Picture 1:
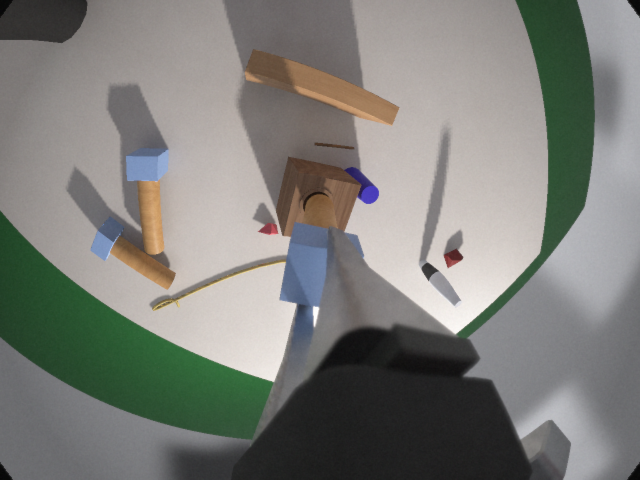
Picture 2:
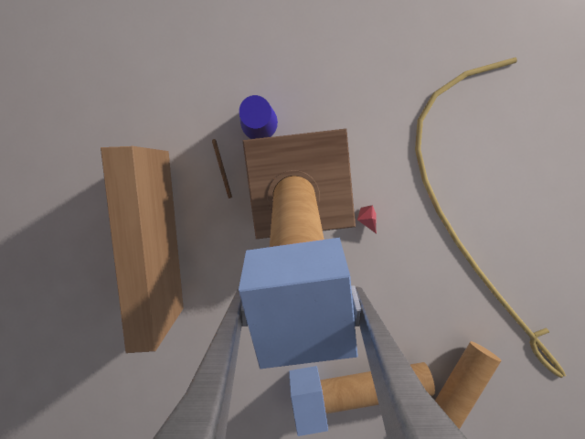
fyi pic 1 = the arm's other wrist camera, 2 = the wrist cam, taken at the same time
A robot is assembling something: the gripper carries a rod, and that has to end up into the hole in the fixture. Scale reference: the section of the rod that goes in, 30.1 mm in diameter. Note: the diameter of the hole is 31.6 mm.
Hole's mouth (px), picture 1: (317, 205)
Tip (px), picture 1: (319, 207)
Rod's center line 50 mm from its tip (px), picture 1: (319, 225)
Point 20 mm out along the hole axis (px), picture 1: (322, 213)
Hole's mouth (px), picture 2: (293, 196)
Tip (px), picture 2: (294, 195)
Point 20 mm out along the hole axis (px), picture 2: (295, 199)
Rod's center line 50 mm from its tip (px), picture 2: (296, 227)
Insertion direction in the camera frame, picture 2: [-0.05, -0.15, 0.99]
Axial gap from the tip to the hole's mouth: 6 mm
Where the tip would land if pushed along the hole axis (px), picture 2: (293, 195)
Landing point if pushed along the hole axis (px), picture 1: (318, 205)
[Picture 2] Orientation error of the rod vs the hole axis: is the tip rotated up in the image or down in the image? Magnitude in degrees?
Up, 17 degrees
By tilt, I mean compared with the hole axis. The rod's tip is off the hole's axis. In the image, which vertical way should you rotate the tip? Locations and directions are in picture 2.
Down
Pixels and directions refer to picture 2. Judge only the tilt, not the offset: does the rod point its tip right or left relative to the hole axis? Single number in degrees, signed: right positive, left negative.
+2
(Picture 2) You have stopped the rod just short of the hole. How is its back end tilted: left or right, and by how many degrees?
Left, 2°
